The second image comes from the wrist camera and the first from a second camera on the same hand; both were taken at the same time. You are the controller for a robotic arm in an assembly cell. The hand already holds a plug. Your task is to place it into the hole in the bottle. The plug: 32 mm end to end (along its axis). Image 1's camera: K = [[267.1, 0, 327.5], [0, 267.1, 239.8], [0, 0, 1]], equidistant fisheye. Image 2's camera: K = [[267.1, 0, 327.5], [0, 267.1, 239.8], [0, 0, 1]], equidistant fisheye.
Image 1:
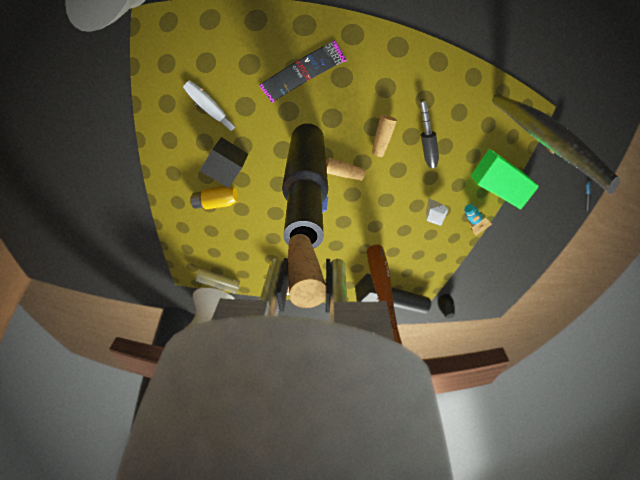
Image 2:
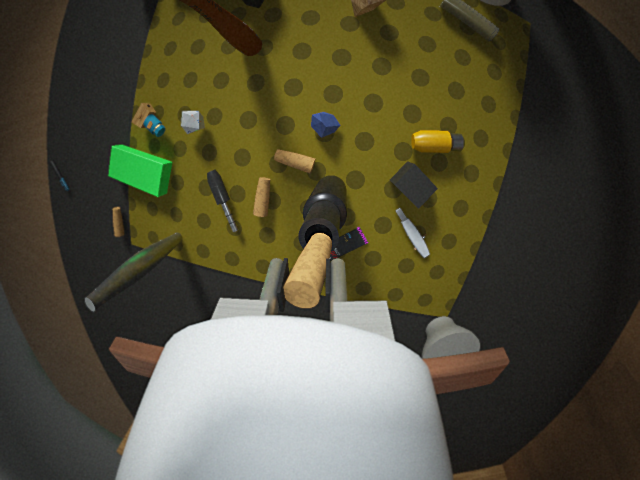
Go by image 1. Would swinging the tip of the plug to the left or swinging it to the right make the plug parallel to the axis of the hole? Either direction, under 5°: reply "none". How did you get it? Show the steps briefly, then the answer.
Tip at [299, 243]
30 mm back along its center line: [307, 289]
If it were straight, that would be at [297, 301]
The difference has a component of 9.8 px to the right
At about 2.82 px/mm, that's 9.8 / 2.82 = 3.5 mm
Its tail end leans asin(3.5 / 30) = 7° that way, so its tip points to the left
=> Right

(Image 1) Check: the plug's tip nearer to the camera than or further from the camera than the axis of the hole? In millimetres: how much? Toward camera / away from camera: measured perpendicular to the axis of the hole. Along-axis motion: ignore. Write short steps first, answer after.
Image 1: tip at [299, 243], hole at [303, 236]
Image 2: tip at [321, 242], hole at [318, 237]
Let g be the gap along the axis, d the offset away from image 1's camera, and s the offset to the right in image 1
s ≈ -1.7 mm
In image 1 it looks 3.2 mm out along the axis: 0.69 g + 0.73 d + 0.01 s = 3.2
In image 2 it looks 1.9 mm out along the axis: 0.37 g - 0.92 d + 0.15 s = 1.9
Solving: g = 5.0 mm, d = -0.3 mm
=> 0.3 mm nearer

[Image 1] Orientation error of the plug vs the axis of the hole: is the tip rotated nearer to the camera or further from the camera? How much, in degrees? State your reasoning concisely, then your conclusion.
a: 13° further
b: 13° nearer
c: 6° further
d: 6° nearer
If it were straight, the plug would be seen about 45° from end-on
It's seen about 32° from end-on
Its tail end leans 45 - 32 = 13° nearer to the camera, so its tip points further from the camera
=> a
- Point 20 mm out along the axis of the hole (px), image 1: [302, 270]
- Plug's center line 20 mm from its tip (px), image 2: [309, 272]
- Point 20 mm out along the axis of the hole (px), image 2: [313, 255]
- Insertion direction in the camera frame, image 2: [0.06, -0.36, 0.93]
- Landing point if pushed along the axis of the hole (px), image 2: [322, 238]
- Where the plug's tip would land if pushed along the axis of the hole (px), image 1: [299, 235]

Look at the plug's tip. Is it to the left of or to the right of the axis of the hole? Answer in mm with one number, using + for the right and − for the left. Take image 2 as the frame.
1.7

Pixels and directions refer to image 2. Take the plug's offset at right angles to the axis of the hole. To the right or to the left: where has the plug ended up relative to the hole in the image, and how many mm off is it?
To the right, 1.7 mm
